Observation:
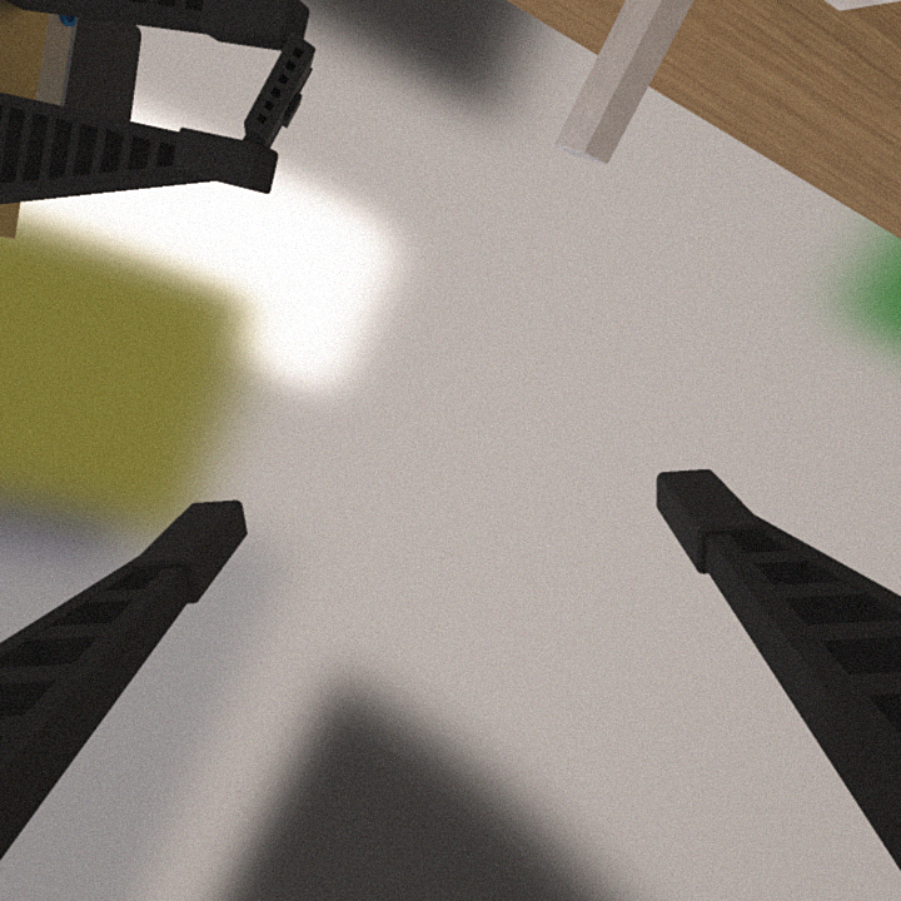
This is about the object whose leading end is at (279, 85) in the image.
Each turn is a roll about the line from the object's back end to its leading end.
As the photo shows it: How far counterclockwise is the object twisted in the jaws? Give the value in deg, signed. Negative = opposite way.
-16
